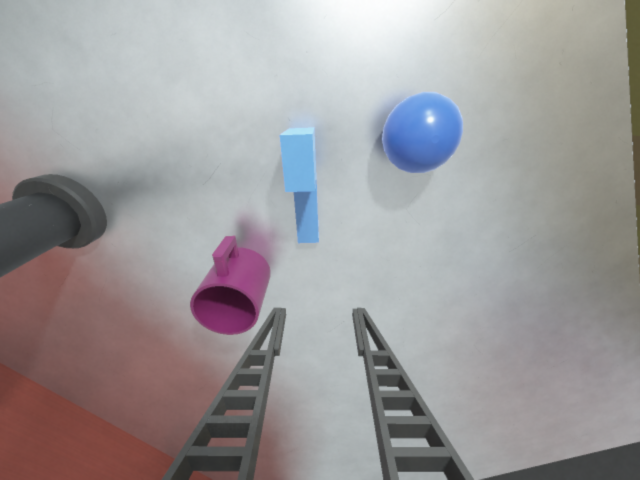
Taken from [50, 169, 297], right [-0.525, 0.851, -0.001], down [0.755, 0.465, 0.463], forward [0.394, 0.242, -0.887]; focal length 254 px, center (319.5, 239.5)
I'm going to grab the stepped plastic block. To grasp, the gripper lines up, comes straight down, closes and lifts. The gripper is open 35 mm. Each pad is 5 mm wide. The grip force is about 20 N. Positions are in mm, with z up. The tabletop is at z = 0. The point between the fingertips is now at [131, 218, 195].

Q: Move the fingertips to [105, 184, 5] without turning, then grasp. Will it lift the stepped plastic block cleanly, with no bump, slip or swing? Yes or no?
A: Yes
